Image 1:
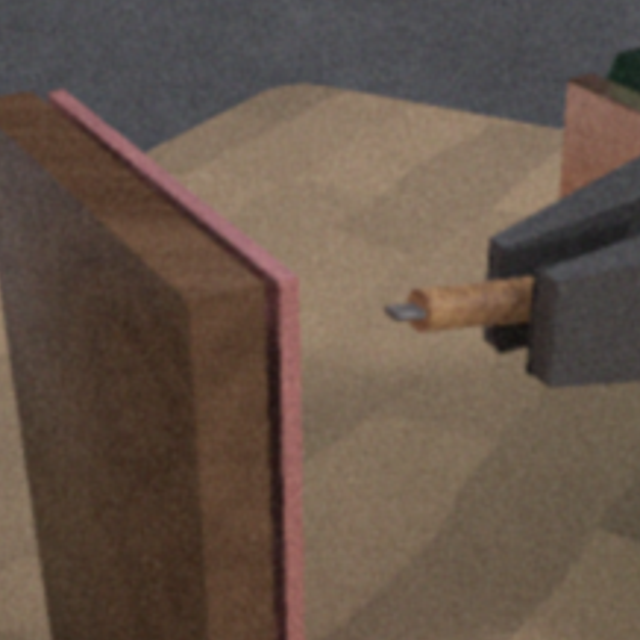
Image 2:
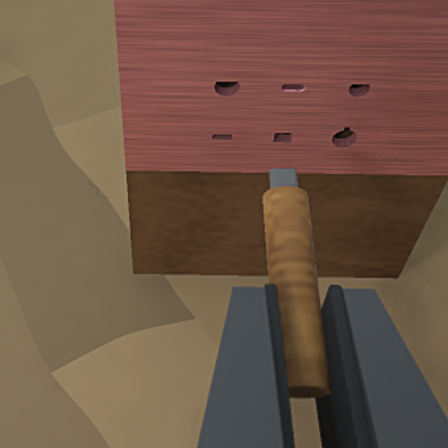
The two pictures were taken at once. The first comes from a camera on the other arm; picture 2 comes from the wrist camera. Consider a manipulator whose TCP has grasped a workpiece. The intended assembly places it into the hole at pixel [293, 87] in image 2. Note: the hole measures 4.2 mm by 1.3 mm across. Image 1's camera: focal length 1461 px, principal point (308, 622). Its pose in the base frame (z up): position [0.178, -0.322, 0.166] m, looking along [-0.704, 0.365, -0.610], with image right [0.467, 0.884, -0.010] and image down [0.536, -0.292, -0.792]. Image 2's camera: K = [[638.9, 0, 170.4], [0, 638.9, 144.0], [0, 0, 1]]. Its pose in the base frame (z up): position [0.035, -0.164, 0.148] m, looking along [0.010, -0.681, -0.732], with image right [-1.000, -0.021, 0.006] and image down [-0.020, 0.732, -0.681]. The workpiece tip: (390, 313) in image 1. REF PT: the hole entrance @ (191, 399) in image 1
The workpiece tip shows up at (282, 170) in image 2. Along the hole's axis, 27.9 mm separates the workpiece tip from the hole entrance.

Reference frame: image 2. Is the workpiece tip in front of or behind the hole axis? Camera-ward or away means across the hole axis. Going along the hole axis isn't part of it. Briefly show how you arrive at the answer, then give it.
Image 2: tip at (282, 170), hole at (293, 87)
Image 1: tip at (390, 313), hole at (191, 399)
Let g be the gap along the axis, d the offset away from image 2's camera, and s the offset to the right in image 2
s ≈ -3.7 mm
In image 2 it looks 11.7 mm out along the axis: 0.68 g + 0.73 d + 0.02 s = 11.7
In image 1 it looks 29.5 mm out along the axis: 0.94 g - 0.24 d - 0.24 s = 29.5
Solving: g = 27.9 mm, d = -9.9 mm
Answer: in front
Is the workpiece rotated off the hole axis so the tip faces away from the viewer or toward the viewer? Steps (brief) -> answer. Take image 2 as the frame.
Tip at (282, 170)
30 mm back along its center line: (302, 379)
If it were straight, that would be at (309, 366)
The difference has a component of 13.9 px away from the viewer
At about 3.55 px/mm, that's 13.9 / 3.55 = 3.9 mm
Its rear end leans asin(3.9 / 30) = 7° that way, so its tip points toward the viewer
Answer: toward
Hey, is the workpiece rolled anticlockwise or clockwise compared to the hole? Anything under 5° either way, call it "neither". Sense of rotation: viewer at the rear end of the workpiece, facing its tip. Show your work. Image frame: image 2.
Across its tip, its midline runs from (269, 170) to (295, 170)
Matched to the hole, that would run from (269, 170) to (295, 170)
So it's rolled about 0°
Answer: neither
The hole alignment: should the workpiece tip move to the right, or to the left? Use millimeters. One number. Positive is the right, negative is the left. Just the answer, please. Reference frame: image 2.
3.7
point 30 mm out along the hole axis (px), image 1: (380, 349)
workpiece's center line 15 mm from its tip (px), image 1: (480, 304)
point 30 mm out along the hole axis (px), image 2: (315, 217)
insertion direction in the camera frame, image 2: [0.02, -0.73, 0.68]
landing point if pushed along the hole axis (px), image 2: (266, 51)
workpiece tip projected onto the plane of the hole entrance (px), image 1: (206, 360)
